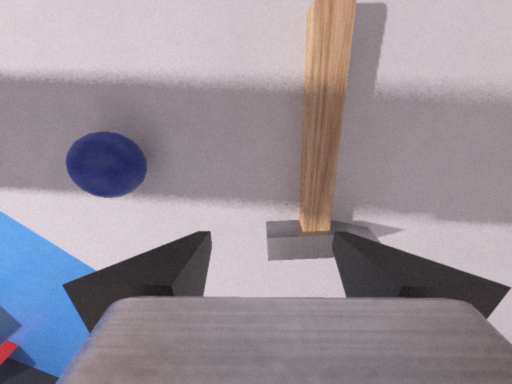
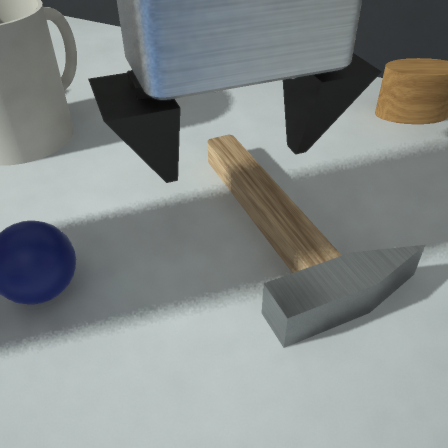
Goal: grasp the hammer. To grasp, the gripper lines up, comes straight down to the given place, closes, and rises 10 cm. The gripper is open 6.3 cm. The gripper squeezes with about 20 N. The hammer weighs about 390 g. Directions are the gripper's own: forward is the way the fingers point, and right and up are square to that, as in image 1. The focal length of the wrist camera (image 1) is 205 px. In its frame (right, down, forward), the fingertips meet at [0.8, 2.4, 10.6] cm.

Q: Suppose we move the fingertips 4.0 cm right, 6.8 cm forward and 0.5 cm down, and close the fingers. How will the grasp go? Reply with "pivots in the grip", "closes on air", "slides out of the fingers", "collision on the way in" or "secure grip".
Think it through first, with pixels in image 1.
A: Open fingertips: [276, 191] and [352, 191]
Their height above the table: 0.7 cm
Way in: clear.
The fingers overlap it by 1.1 cm from their tips.
Width at the pads: 2.2 cm
Once gripped, the pads press on it head-on.
Weight: about 390 g
Center of mass: [310, 230], 3.5 cm horizontally from the middle of where it's gripped
The pads can hold that.
Answer: secure grip

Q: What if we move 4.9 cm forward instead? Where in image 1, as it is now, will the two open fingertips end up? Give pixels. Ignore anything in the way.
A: [224, 196] and [310, 196]

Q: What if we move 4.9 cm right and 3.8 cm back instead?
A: [330, 308] and [509, 309]
